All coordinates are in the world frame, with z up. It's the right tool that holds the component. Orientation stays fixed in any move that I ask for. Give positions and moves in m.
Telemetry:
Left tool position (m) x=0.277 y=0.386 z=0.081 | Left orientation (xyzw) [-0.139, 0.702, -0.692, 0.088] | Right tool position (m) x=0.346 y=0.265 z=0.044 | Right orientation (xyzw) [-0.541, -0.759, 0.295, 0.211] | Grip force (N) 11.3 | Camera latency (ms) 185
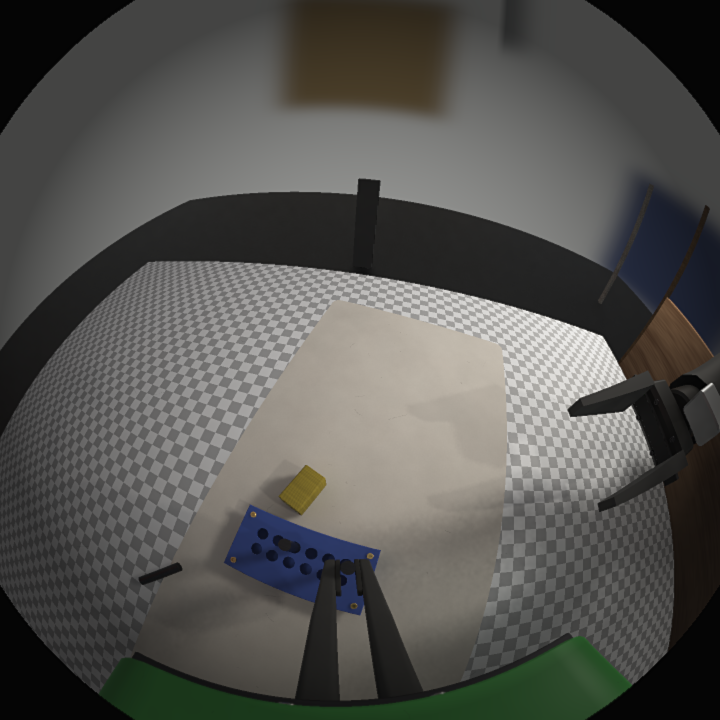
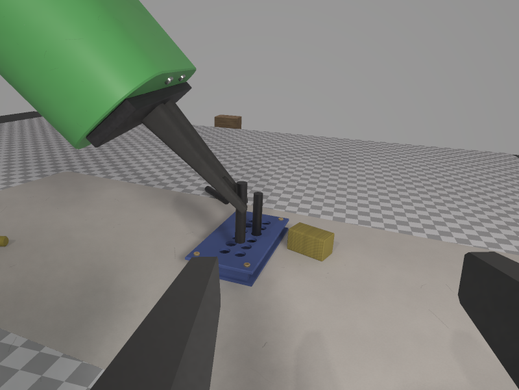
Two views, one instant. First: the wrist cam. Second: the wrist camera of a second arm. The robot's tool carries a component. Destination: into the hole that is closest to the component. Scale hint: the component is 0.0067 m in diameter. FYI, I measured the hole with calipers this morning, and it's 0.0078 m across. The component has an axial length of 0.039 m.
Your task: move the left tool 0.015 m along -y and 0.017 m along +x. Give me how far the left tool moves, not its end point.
x=0.017 y=-0.015 z=0.000

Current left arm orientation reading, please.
[-0.139, 0.702, -0.692, 0.088]
